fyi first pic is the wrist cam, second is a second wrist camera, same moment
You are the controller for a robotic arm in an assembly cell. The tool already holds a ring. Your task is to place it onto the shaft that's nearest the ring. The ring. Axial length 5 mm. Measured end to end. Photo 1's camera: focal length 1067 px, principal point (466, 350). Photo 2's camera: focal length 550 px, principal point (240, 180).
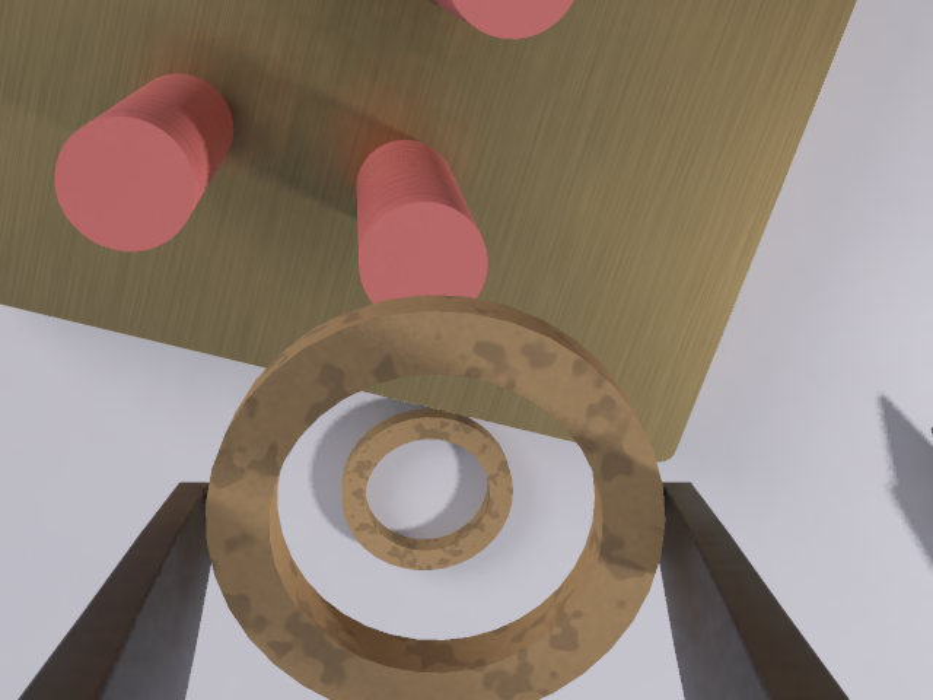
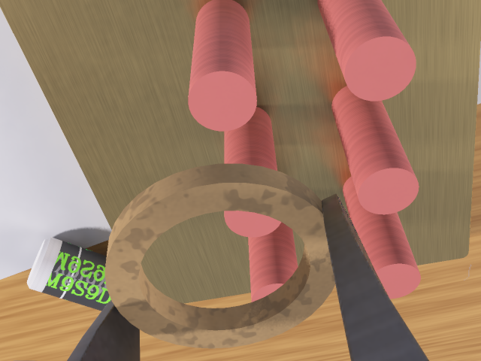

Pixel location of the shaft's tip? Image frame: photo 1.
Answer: (423, 265)
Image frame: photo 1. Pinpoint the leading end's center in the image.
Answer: (436, 503)
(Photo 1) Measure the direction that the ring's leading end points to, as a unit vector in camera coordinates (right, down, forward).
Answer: [-0.03, -0.32, 0.95]
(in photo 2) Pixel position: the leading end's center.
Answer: (223, 254)
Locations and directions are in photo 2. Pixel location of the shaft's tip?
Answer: (222, 102)
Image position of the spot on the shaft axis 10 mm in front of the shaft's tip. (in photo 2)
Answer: (222, 123)
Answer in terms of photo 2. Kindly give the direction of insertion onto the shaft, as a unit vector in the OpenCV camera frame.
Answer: [-0.02, -0.62, 0.79]
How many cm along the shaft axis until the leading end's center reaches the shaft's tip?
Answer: 5.78 cm
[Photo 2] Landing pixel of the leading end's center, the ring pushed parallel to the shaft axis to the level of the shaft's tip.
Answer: (223, 83)
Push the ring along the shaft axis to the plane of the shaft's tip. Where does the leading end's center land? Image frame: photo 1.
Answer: (403, 296)
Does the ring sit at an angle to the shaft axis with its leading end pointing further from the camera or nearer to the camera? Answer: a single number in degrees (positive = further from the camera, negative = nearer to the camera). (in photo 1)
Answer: +3
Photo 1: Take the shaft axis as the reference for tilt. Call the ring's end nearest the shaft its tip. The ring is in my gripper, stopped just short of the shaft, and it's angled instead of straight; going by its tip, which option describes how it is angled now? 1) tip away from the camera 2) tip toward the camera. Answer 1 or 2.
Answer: 1
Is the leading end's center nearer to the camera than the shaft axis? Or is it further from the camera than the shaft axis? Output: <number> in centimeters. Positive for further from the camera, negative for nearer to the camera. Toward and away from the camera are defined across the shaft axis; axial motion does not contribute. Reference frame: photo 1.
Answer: +0.38
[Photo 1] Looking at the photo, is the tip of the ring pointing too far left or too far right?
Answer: It's pointing too far right.
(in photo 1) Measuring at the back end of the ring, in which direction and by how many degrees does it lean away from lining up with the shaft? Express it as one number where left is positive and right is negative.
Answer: +4°
